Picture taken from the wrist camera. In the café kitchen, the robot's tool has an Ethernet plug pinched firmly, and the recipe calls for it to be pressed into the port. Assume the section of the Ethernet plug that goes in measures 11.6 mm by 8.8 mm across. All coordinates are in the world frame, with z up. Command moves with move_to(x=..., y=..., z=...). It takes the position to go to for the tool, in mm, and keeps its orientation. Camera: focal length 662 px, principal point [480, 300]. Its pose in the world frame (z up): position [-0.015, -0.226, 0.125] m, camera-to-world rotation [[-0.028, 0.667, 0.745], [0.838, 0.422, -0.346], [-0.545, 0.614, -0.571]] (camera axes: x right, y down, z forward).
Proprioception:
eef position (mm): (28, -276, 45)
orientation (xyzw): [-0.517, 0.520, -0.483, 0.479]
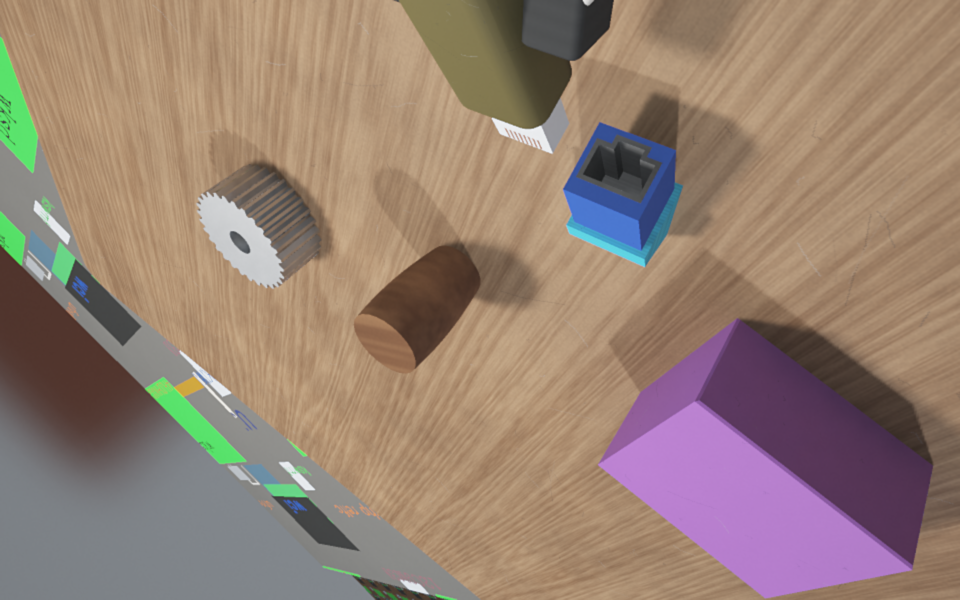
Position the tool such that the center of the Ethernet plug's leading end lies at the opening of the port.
move_to(x=37, y=-261, z=35)
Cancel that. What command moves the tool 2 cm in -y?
move_to(x=28, y=-296, z=45)
